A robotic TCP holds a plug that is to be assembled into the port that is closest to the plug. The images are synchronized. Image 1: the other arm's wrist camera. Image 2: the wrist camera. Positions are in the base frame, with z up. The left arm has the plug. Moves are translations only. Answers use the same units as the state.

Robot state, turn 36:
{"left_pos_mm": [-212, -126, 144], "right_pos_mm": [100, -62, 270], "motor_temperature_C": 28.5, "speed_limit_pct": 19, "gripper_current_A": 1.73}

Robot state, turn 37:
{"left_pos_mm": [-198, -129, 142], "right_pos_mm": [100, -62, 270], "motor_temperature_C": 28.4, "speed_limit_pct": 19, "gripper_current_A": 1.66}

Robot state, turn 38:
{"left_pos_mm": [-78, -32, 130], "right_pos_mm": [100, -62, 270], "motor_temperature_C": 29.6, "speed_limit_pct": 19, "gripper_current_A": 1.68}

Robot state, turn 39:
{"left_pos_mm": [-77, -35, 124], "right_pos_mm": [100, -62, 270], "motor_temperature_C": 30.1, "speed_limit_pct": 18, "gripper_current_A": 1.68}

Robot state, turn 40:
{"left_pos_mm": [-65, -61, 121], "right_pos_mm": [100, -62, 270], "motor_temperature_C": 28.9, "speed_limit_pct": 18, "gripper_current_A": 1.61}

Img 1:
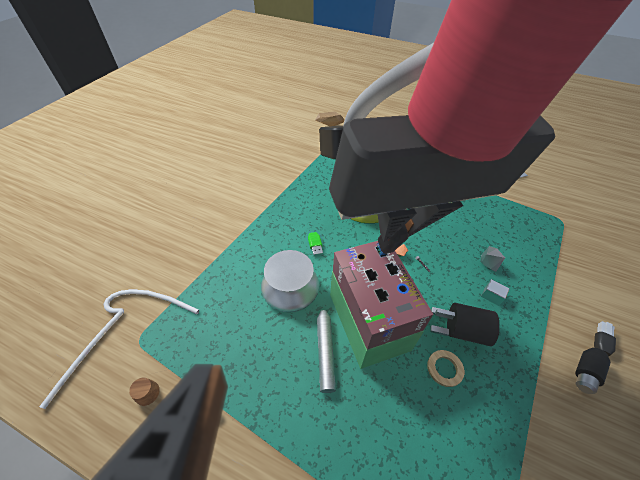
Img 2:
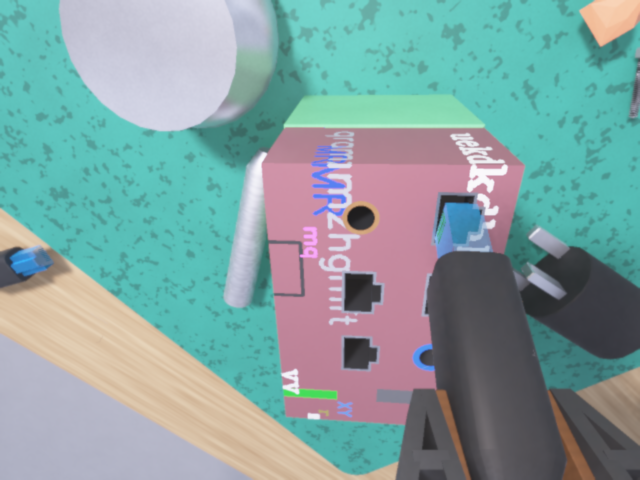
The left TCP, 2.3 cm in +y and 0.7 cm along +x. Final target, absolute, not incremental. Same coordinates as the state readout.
[-58, -38, 121]
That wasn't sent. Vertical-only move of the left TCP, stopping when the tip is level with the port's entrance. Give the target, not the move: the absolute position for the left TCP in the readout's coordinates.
[-65, -61, 119]
